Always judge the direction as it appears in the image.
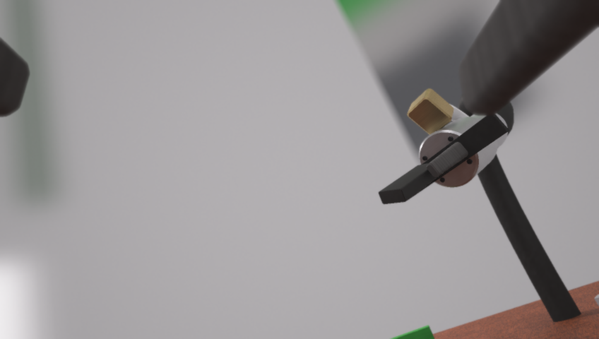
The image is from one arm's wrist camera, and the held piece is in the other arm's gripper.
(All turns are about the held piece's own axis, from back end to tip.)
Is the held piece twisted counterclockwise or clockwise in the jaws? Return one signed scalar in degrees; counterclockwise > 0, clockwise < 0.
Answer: -22

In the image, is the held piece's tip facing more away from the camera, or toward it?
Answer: Toward
